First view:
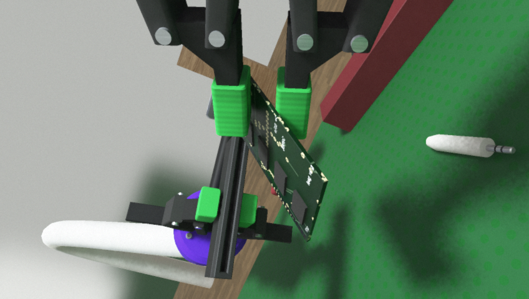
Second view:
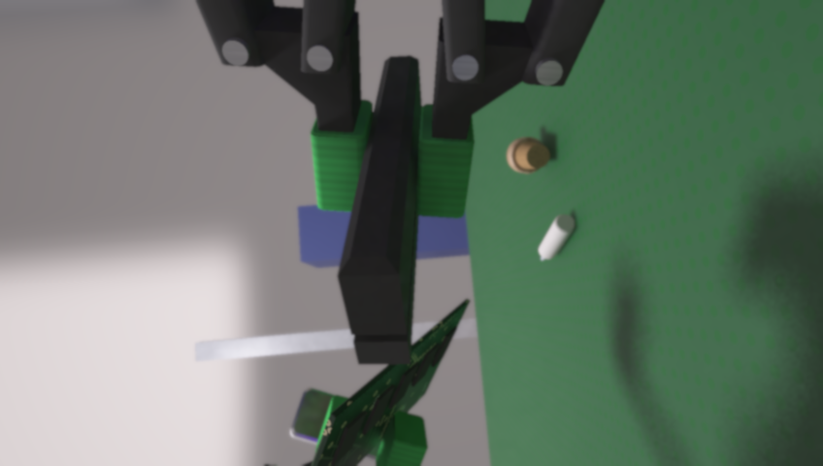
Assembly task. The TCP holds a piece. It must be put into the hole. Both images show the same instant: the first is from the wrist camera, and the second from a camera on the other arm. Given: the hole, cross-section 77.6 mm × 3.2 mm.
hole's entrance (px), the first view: (234, 199)
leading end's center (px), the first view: (264, 170)
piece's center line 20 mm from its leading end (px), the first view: (264, 144)
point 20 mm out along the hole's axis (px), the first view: (245, 191)
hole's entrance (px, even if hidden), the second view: (399, 220)
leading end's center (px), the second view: (415, 344)
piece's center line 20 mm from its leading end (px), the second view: (394, 392)
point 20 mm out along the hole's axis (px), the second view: (406, 278)
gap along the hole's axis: 42.2 mm
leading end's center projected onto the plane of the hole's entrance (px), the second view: (403, 235)
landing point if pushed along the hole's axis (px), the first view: (237, 190)
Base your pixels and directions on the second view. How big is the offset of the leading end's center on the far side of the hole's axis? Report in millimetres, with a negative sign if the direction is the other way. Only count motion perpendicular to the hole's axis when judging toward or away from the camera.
-5.5
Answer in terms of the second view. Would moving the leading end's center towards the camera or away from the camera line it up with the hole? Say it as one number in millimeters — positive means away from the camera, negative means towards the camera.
5.5
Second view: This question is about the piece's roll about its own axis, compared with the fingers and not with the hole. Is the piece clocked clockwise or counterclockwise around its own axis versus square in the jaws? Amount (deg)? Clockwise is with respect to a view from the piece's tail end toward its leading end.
31° counterclockwise
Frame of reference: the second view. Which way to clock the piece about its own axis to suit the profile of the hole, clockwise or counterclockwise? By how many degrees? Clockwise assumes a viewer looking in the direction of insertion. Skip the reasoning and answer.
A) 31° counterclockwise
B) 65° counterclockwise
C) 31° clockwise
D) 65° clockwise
C
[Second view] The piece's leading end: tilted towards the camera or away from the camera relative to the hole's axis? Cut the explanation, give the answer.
away
